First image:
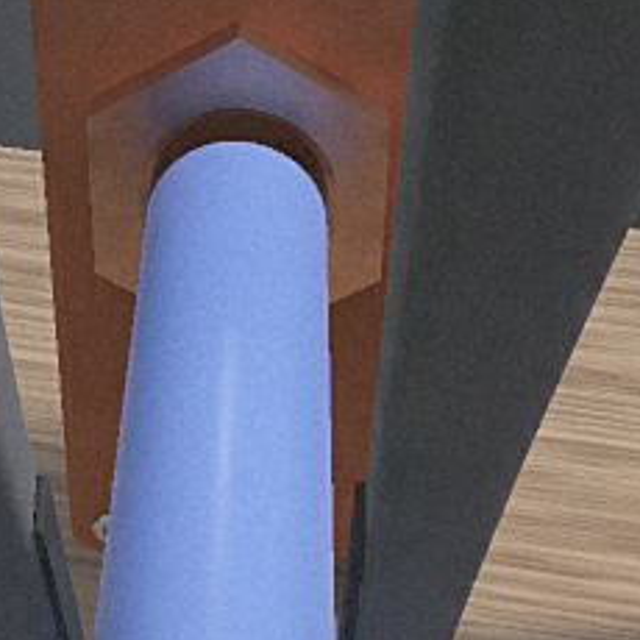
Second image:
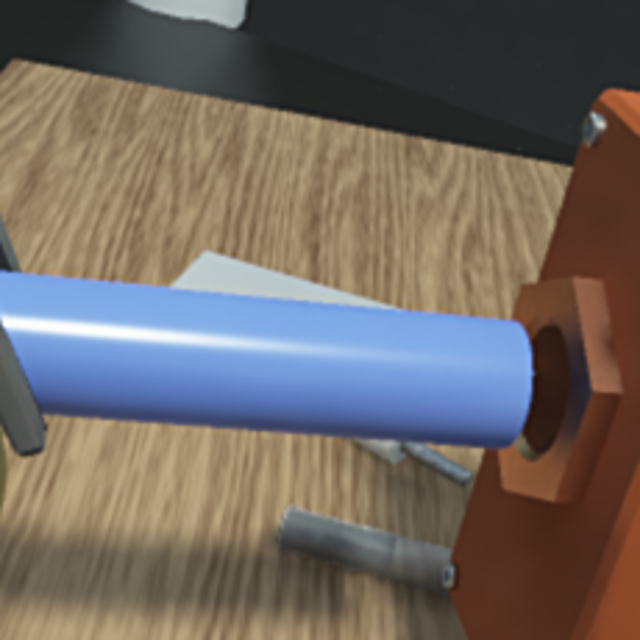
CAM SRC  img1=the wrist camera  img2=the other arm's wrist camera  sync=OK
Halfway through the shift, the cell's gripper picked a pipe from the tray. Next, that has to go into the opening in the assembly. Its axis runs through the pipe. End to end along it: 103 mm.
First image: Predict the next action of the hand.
It's lined up and straight, so push it straight in.
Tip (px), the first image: [236, 224]
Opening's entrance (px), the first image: [238, 202]
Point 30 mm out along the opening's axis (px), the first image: [230, 358]
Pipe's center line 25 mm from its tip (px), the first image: [230, 356]
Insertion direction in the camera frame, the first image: [-0.02, -0.67, 0.74]
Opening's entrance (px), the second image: [536, 388]
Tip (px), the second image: [505, 385]
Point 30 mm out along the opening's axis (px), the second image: [338, 371]
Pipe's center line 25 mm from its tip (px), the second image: [339, 370]
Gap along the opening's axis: 0.48 cm
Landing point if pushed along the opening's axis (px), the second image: [536, 387]
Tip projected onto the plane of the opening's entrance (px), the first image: [238, 202]
